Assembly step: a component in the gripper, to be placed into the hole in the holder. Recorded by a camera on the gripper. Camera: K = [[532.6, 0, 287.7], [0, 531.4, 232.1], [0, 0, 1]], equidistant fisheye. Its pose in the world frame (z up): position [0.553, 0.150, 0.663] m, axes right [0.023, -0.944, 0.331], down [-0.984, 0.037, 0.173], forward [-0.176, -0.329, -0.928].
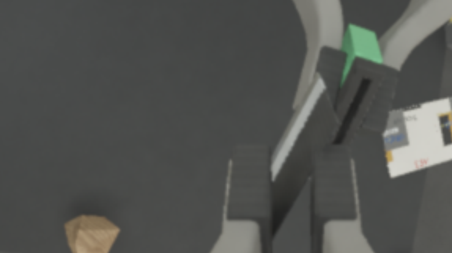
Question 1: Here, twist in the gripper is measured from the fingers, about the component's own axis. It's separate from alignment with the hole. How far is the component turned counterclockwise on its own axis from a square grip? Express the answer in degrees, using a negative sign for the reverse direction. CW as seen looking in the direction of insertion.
-27
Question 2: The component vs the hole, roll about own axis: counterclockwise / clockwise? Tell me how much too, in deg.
clockwise, 9°
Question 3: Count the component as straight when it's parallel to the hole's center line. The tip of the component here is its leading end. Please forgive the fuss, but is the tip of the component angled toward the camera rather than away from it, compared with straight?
No
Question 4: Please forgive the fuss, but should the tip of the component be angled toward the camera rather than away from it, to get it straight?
Yes
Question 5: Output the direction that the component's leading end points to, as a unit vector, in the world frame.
[0.42, -0.22, -0.88]
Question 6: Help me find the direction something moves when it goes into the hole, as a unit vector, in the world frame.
[0.59, -0.27, -0.76]
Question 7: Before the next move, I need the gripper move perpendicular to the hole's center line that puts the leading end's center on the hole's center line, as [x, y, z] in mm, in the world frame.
[-4.3, -13.3, 1.3]
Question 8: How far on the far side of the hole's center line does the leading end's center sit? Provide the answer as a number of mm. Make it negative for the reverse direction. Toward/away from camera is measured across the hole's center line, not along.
-6.5
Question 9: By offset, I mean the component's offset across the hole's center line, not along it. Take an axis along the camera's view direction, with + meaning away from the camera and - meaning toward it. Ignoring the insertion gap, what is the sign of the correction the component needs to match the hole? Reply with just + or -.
+
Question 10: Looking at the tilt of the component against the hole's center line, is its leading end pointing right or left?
left
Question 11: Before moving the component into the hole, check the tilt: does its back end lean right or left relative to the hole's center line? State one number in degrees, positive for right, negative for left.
6
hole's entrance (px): (343, 130)
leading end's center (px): (288, 128)
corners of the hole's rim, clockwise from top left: (363, 77), (371, 80), (325, 176), (317, 174)
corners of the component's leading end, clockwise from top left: (315, 74), (318, 75), (263, 178), (260, 178)
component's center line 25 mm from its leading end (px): (298, 185)
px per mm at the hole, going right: 4.2
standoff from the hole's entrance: 7.8 mm
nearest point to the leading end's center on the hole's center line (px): (345, 150)
